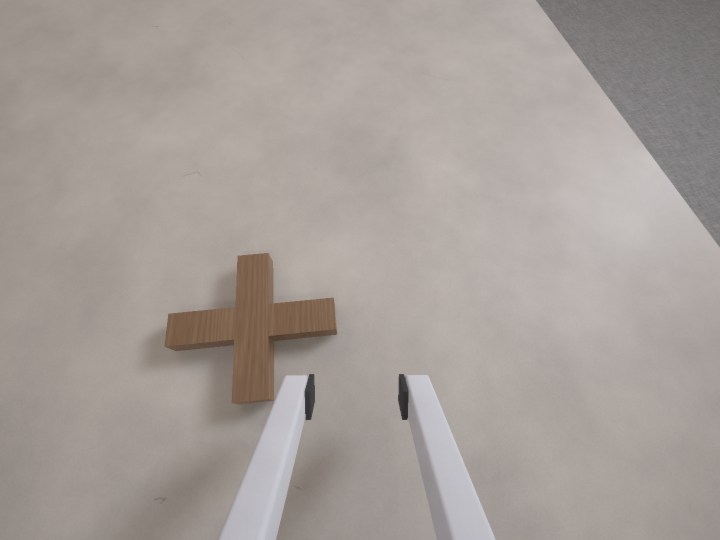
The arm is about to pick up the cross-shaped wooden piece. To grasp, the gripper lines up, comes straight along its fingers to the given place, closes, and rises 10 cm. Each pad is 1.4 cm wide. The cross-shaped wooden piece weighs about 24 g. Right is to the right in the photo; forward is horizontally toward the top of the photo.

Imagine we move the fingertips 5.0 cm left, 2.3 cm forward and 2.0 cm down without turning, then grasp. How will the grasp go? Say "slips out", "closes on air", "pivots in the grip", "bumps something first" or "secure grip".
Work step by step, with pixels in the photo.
Open fingertips: [229, 346] and [300, 346]
Their height above the table: 1.4 cm
Way in: clear.
The fingers overlap it by 0.4 cm from their tips.
Width at the pads: 1.9 cm
Once gripped, the pads press on it about 15° from head-on.
Weight: about 24 g
Center of mass: [254, 324]
The pads can hold that.
Answer: secure grip

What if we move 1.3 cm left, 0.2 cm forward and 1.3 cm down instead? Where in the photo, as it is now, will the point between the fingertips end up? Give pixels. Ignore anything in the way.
[330, 384]

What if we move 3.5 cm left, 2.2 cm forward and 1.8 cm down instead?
[291, 347]
